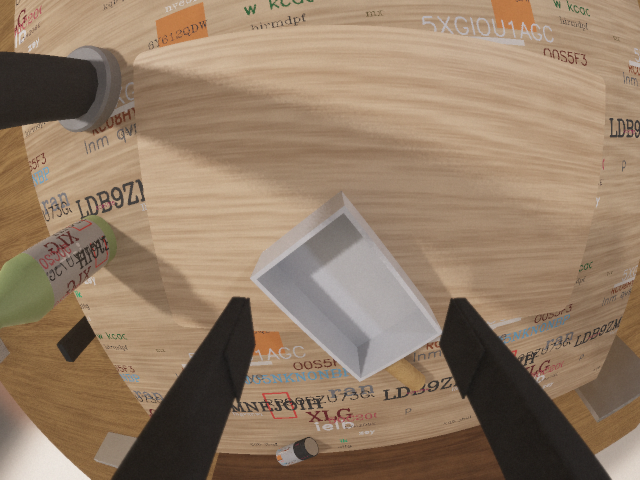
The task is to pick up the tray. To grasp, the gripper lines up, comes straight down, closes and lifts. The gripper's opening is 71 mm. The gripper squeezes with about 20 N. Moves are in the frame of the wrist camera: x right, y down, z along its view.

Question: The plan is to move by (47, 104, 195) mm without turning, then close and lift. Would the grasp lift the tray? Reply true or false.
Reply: false
